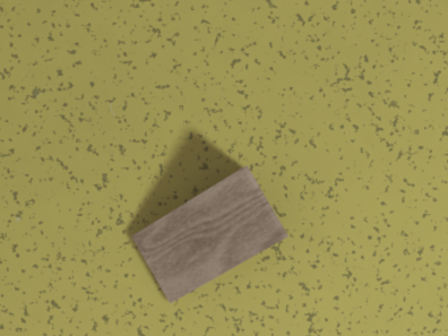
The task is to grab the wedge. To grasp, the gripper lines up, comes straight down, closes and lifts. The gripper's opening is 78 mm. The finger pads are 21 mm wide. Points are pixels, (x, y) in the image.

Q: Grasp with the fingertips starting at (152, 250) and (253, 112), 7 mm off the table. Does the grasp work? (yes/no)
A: no
